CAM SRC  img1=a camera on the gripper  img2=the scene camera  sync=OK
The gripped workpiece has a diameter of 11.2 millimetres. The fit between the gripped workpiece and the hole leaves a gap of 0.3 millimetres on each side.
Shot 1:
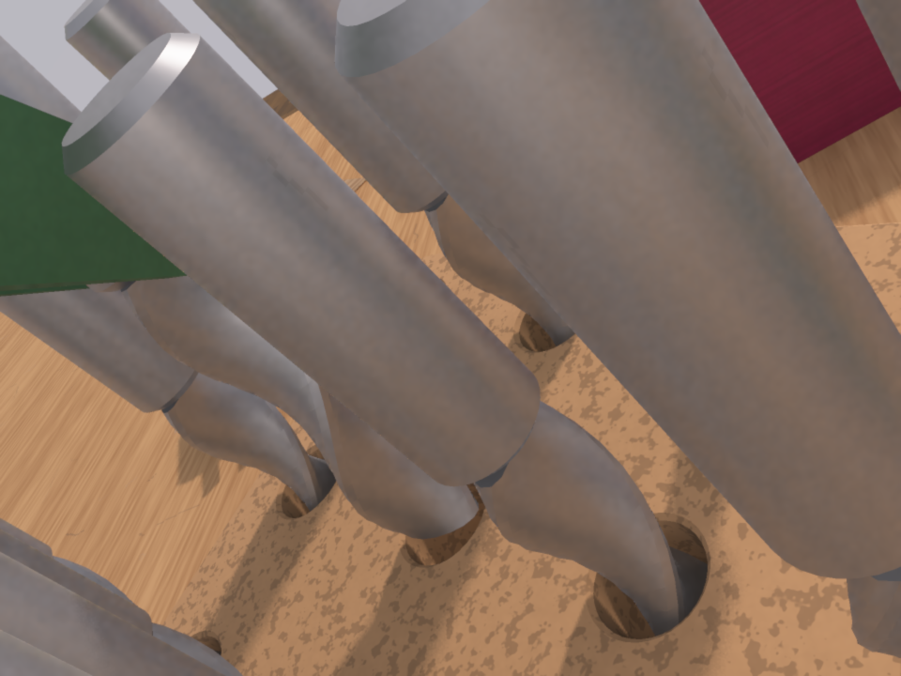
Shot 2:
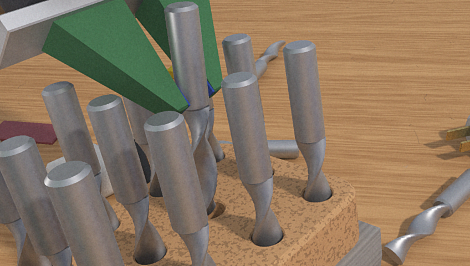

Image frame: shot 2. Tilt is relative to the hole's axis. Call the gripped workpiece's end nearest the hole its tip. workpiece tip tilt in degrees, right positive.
-5
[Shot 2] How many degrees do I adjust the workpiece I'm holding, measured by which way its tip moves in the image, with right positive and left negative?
5°
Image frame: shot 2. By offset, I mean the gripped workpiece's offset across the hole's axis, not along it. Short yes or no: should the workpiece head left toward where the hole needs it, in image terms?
No
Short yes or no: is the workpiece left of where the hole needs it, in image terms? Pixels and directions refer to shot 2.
Yes
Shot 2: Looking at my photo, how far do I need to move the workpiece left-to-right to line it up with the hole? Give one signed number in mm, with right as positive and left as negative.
+0.8 mm
